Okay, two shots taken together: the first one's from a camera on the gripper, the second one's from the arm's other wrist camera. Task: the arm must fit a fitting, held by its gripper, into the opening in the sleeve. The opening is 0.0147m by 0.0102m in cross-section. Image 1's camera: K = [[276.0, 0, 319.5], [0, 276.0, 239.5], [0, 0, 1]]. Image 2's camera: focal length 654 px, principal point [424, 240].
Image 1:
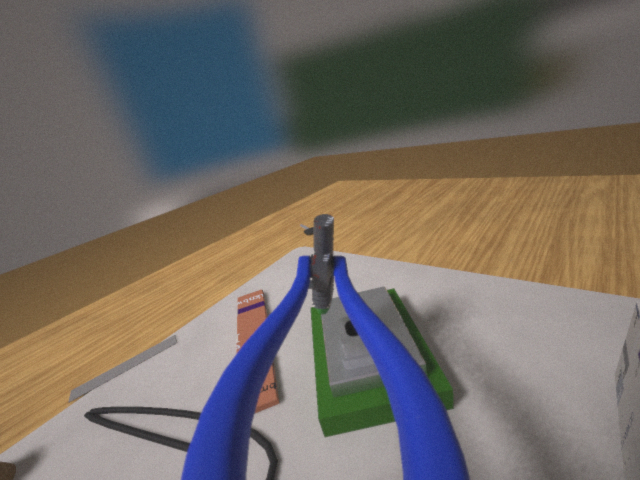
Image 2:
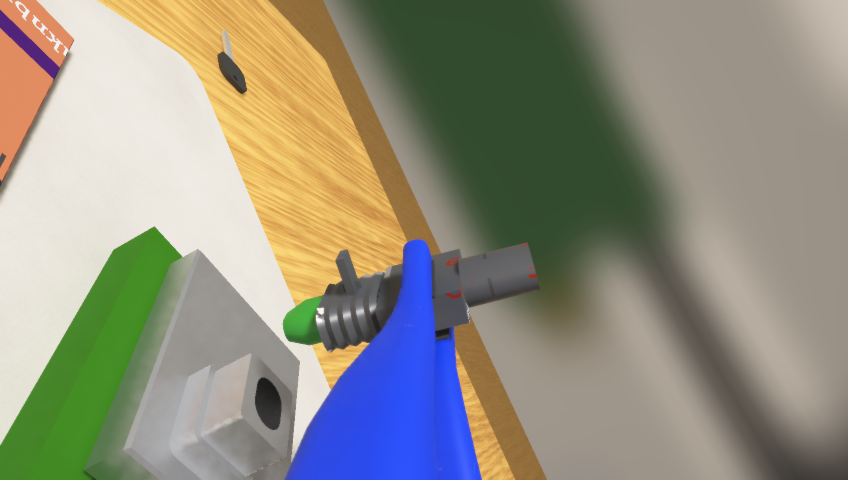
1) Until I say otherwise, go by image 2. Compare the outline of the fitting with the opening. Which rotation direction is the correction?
Counterclockwise

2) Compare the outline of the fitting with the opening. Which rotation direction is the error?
Clockwise

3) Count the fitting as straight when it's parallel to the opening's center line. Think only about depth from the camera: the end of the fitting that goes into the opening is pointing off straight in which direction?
Toward the camera

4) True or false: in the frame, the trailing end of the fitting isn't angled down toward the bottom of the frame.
False

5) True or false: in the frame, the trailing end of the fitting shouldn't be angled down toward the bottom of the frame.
True

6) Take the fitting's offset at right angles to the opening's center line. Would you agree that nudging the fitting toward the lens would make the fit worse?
Yes

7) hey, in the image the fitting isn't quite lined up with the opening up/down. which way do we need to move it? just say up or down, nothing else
down

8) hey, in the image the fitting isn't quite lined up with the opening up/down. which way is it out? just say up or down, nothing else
up

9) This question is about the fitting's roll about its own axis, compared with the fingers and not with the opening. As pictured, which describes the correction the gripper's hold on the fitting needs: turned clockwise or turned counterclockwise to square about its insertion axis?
It needs to be turned counterclockwise.

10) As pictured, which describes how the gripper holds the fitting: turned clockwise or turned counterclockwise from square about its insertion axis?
It's held turned clockwise from square.
